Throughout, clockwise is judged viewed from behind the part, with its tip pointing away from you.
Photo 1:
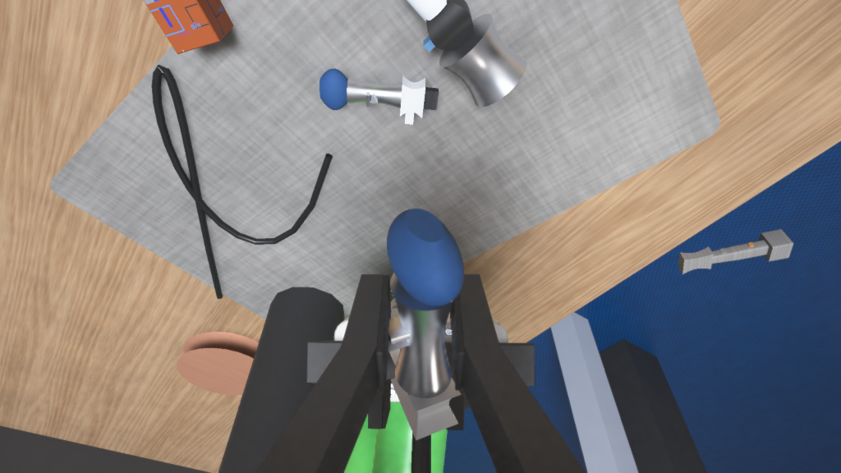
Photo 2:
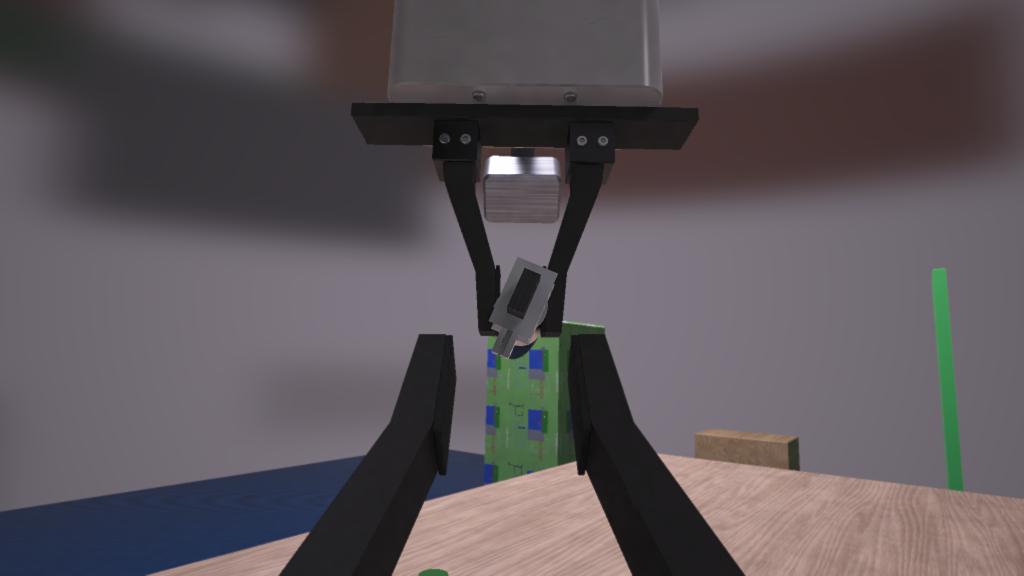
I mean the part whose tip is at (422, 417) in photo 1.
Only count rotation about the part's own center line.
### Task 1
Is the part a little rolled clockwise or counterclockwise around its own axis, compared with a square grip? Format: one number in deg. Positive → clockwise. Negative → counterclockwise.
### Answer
-22.4
